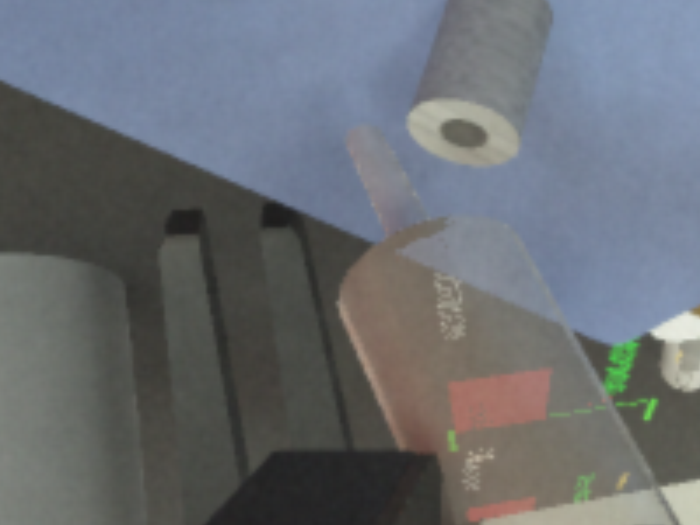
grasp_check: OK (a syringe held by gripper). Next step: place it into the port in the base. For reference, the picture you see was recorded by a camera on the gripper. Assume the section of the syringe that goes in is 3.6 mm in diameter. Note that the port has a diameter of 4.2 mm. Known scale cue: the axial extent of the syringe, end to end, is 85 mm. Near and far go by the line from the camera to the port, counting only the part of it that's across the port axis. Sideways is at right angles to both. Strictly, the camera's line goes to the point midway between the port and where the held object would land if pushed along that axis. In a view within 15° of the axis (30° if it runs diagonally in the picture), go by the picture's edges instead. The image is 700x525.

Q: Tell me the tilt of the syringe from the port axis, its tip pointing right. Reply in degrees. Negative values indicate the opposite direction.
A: -29
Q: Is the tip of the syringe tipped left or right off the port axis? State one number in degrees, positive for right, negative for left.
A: -29
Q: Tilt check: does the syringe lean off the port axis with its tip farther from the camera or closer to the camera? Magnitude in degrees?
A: Farther, 19 degrees
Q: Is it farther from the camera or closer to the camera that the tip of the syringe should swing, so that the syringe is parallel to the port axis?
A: Closer
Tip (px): (363, 137)
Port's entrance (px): (464, 133)
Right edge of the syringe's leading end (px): (381, 137)
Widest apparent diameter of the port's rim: 50 px
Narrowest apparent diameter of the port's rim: 27 px
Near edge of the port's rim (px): (469, 121)
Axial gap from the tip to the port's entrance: 3 mm
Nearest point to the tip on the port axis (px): (457, 156)
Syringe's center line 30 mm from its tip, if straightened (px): (245, 464)
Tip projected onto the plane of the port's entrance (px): (371, 114)
